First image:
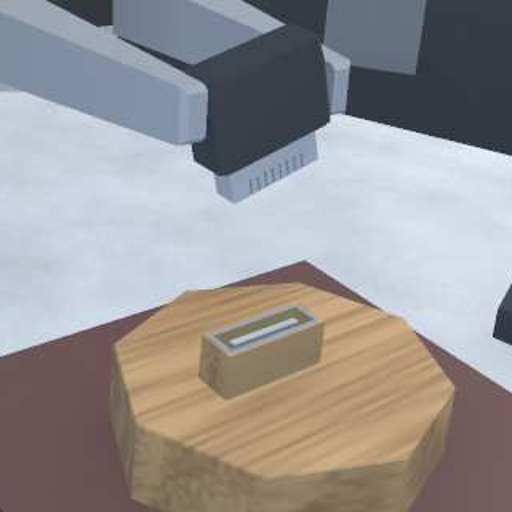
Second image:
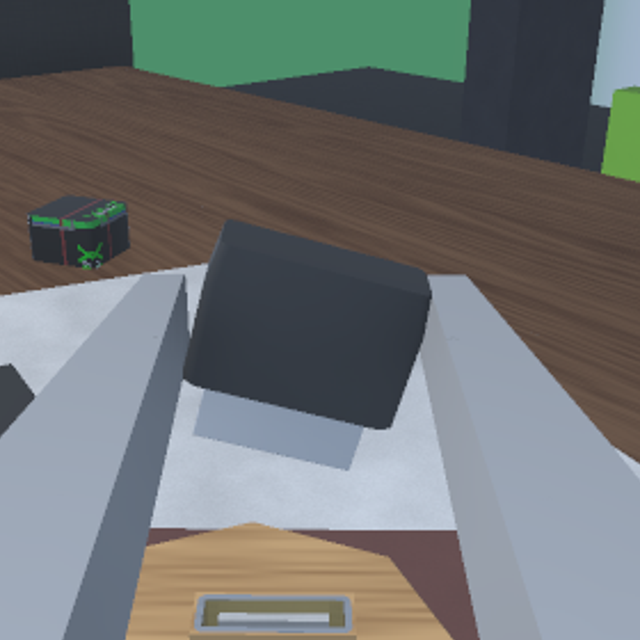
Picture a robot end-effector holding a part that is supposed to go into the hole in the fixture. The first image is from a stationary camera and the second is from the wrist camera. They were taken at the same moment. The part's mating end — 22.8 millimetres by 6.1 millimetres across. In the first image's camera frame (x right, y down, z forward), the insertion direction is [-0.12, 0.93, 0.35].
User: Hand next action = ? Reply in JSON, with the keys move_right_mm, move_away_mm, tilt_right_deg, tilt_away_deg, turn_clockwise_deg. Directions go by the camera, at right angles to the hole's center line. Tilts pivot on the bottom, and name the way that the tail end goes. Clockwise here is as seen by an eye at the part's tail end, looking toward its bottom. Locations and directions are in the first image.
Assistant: {"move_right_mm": 2.7, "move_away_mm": -2.8, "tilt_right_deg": 11, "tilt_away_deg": 10, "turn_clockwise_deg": 0}
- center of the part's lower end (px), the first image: (268, 176)
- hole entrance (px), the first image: (265, 327)
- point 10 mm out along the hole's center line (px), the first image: (269, 288)
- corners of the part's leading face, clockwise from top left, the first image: (216, 194), (300, 150), (318, 159), (234, 205)
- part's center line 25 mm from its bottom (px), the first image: (254, 72)
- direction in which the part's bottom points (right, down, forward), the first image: [0.07, 0.86, 0.51]
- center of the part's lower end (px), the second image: (271, 442)
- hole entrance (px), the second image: (273, 613)
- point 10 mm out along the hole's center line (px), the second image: (273, 564)
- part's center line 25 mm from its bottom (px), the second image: (318, 286)
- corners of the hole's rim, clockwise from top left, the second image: (205, 599), (343, 600), (345, 627), (201, 626)
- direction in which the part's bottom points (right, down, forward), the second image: [-0.26, 0.86, 0.44]
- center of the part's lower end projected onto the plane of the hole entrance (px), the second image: (273, 630)
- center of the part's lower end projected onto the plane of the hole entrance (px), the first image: (253, 319)
